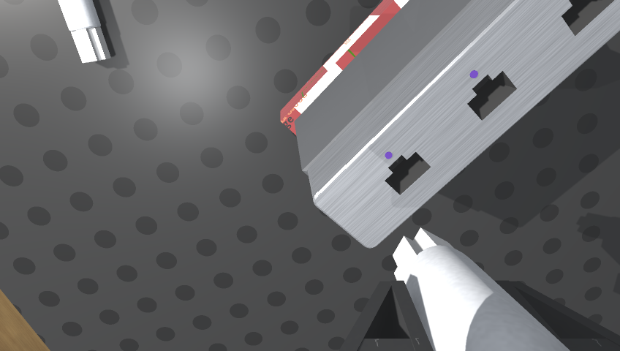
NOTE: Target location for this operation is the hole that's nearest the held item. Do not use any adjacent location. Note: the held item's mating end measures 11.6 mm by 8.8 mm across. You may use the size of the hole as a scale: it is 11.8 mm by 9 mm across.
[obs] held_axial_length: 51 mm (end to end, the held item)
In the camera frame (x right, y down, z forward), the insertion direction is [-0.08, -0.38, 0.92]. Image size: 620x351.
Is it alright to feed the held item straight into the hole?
Not yet. Swing the held item's rear end 9° to the right and 17° toward the bottom of the picture, pivoting on its tip. Twist it 16° clockwise, as seen from its rear end. Move the held item 6 mm to the right and 7 mm toward the top of the picture. Then guide it straight in.
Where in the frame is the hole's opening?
(407, 173)
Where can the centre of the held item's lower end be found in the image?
(420, 257)
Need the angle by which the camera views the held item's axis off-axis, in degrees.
20°
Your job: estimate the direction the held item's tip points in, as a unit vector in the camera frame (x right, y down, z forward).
[0.08, -0.10, 0.99]
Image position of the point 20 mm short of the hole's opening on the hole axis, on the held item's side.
(433, 205)
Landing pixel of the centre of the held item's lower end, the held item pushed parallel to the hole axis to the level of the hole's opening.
(384, 196)
